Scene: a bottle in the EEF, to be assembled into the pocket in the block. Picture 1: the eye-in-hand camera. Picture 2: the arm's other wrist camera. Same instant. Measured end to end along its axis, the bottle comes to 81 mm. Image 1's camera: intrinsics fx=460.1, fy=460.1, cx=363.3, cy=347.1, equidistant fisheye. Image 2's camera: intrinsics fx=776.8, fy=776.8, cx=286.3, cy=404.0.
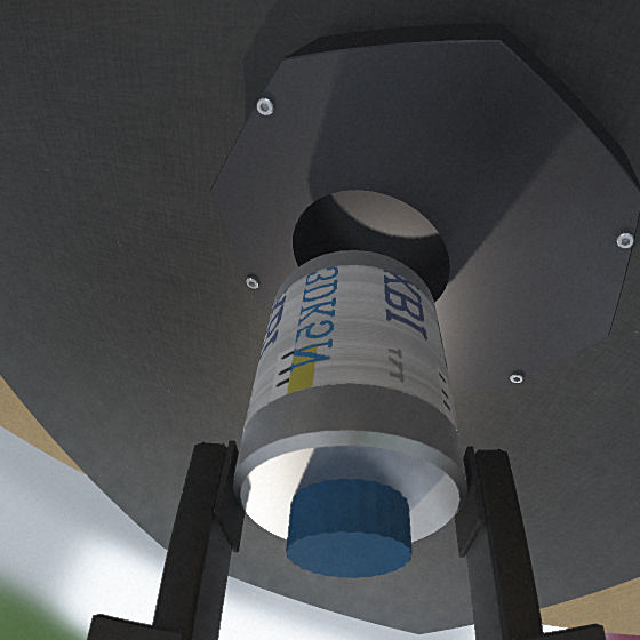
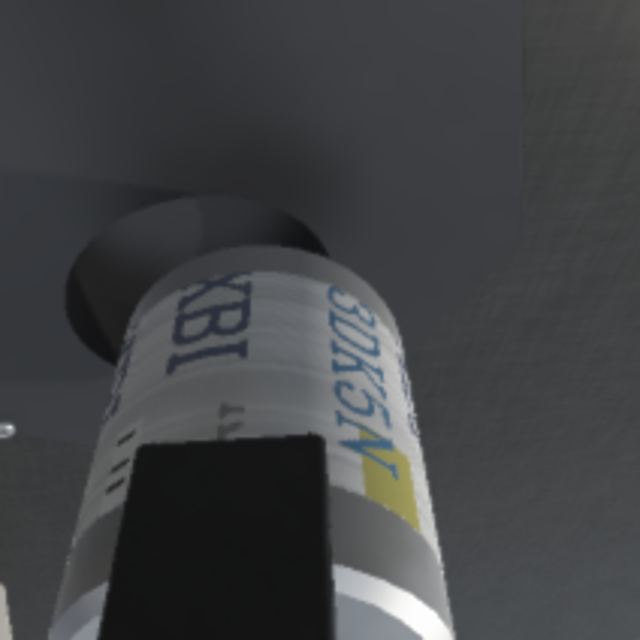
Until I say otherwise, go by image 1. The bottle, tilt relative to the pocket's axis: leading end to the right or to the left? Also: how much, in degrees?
12° left
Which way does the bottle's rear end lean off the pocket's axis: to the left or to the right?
Right
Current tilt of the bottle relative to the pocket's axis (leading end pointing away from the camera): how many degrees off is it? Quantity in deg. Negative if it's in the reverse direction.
13
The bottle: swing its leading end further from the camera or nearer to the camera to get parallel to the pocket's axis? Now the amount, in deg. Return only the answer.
13° nearer
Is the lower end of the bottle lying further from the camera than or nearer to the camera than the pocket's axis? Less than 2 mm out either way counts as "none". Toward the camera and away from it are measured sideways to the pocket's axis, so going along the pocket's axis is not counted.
Further
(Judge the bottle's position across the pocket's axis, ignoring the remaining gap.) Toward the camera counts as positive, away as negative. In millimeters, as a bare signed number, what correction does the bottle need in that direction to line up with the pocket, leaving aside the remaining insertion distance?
9.5
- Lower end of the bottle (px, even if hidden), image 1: (354, 318)
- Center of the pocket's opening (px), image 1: (368, 261)
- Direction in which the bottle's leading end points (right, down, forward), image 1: [0.00, -0.67, 0.75]
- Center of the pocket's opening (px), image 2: (203, 301)
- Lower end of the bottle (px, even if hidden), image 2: (263, 360)
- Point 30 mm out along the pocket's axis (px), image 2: (221, 422)
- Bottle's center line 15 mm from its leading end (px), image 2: (261, 412)
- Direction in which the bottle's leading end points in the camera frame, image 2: [0.00, -0.67, 0.75]
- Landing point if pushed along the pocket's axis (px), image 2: (250, 292)
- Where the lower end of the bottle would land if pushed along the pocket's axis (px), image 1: (368, 282)
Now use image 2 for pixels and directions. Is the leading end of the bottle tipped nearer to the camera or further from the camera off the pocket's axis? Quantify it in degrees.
15° further
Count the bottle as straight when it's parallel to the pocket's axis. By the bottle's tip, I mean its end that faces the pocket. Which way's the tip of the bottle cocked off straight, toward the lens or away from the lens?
Away
